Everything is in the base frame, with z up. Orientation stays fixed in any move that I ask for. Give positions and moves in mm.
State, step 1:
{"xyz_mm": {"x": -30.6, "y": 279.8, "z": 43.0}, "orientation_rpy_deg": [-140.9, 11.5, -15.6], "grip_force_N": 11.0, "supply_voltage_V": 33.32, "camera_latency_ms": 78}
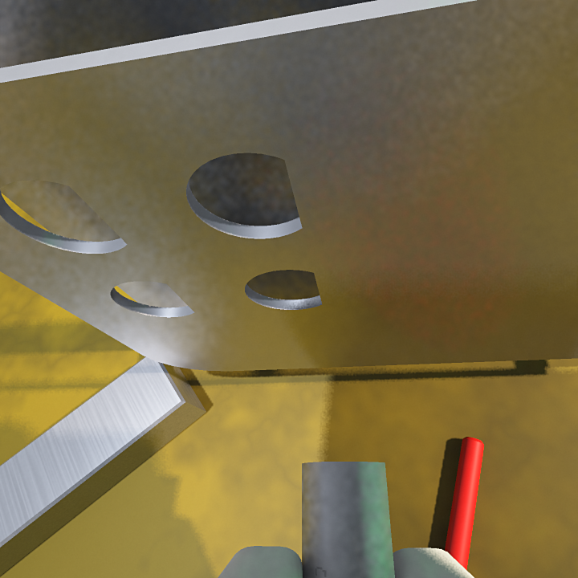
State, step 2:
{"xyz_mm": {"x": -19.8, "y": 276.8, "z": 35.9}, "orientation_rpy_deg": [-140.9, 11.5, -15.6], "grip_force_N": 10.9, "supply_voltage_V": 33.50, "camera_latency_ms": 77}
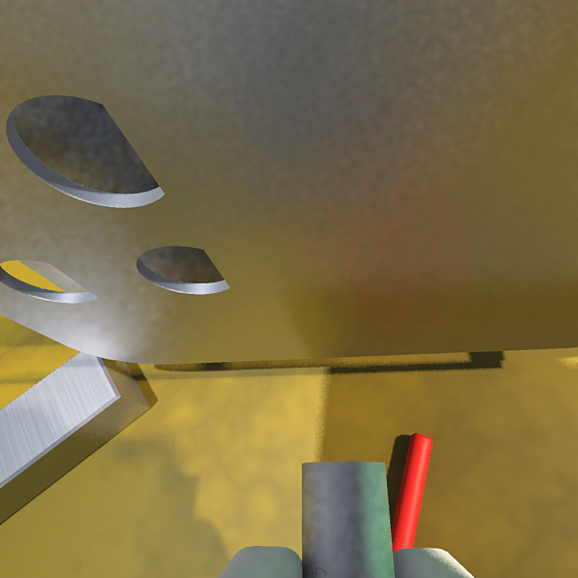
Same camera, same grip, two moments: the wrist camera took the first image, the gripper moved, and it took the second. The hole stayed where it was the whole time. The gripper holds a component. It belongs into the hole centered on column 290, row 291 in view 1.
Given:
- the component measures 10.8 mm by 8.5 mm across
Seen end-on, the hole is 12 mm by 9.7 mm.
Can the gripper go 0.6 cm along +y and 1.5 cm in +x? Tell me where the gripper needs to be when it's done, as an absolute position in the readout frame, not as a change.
{"x": -4.8, "y": 282.8, "z": 35.9}
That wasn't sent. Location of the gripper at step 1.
{"x": -30.6, "y": 279.8, "z": 43.0}
